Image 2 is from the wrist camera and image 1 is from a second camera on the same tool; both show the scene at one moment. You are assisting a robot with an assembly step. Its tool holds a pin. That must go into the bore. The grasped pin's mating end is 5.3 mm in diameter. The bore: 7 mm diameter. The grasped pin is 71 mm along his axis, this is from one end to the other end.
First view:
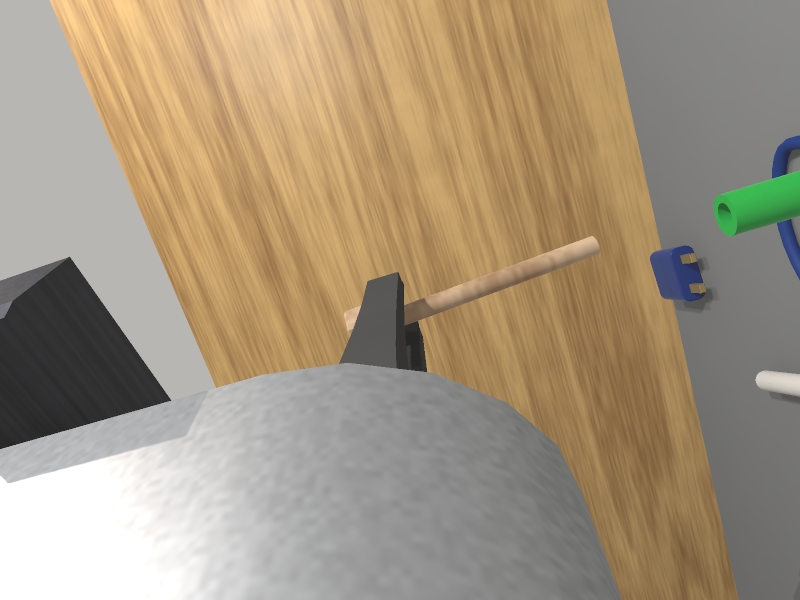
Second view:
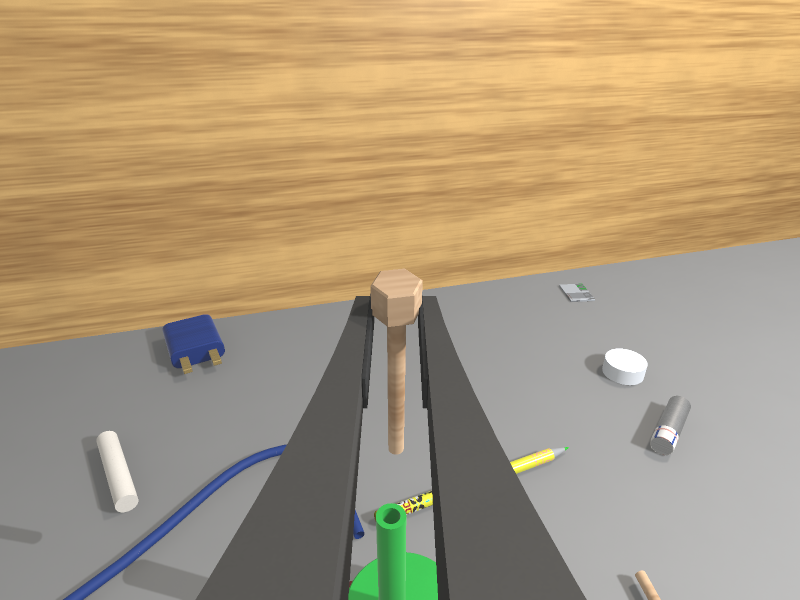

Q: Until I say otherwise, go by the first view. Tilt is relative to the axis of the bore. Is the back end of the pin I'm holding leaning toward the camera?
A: Yes.

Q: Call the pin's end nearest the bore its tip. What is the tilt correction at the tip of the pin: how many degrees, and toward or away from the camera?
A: 7.4° toward the camera

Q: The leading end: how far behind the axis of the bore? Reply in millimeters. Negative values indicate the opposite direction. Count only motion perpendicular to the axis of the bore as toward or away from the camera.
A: 0

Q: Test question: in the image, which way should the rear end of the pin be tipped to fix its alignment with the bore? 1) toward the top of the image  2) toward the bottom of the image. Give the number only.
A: 1

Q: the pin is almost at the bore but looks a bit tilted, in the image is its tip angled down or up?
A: its tip is angled up.

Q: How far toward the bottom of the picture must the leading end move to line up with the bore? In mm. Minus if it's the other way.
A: +2
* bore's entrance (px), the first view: (724, 215)
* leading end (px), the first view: (594, 245)
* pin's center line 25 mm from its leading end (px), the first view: (508, 276)
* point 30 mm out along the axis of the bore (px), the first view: (610, 249)
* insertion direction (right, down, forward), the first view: [0.95, -0.29, -0.15]
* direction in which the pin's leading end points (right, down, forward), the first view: [0.94, -0.35, -0.02]
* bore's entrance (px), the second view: (391, 515)
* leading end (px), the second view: (396, 448)
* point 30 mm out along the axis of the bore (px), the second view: (390, 458)
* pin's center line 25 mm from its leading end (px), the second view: (396, 399)
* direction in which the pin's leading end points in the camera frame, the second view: [-0.01, 0.78, 0.62]
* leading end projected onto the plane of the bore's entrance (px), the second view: (396, 512)
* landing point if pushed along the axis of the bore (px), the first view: (721, 207)
